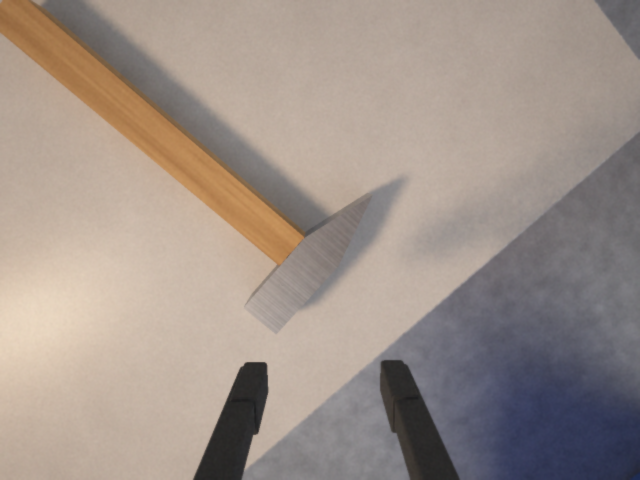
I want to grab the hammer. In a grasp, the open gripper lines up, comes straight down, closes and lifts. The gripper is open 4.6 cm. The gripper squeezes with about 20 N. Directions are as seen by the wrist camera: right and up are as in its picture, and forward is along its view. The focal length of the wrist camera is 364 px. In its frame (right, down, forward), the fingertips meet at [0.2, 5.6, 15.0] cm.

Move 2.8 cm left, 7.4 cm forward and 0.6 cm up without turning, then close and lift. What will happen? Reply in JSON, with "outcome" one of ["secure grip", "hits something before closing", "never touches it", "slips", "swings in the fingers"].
{"outcome": "slips"}

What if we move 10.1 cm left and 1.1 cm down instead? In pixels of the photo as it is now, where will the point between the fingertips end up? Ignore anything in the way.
[79, 403]

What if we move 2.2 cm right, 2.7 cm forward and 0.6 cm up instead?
[367, 342]

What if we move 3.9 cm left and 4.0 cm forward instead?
[247, 348]

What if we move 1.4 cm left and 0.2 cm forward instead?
[291, 374]
